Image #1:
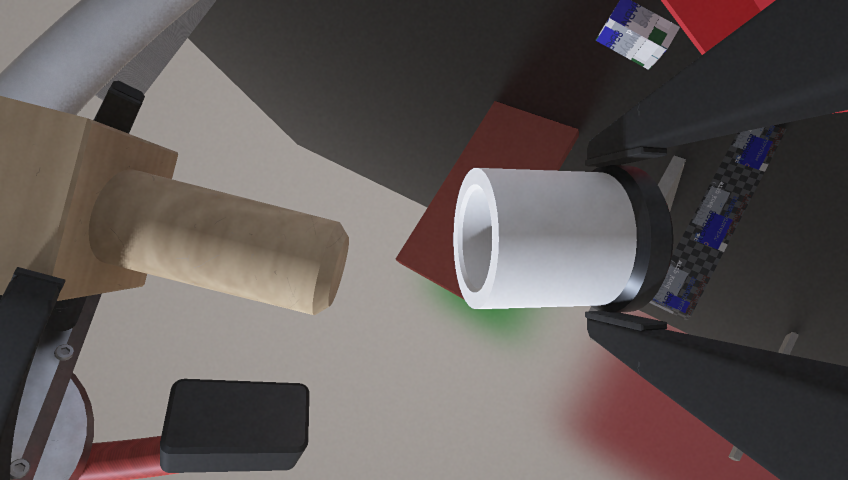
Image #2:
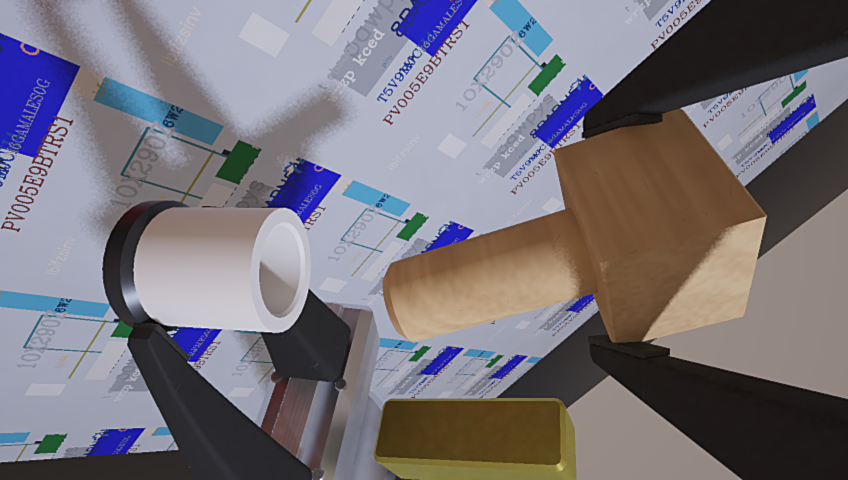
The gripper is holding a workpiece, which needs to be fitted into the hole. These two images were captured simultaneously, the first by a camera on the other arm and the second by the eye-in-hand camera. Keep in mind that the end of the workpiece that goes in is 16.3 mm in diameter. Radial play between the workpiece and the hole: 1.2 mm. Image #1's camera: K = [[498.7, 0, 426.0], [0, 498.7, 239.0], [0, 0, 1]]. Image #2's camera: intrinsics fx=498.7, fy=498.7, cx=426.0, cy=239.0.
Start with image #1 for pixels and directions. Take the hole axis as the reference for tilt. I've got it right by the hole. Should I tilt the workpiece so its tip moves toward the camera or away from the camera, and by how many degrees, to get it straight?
Tip away from the camera, 11°
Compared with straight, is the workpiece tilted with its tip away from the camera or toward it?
It's tilted with its tip toward the camera.
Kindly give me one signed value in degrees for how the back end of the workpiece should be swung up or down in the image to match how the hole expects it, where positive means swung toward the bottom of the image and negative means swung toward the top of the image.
+15°
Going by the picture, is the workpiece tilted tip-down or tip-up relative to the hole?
tip-down
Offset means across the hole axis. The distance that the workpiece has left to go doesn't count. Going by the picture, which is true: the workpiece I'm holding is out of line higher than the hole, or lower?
lower
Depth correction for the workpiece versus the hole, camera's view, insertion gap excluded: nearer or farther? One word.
farther
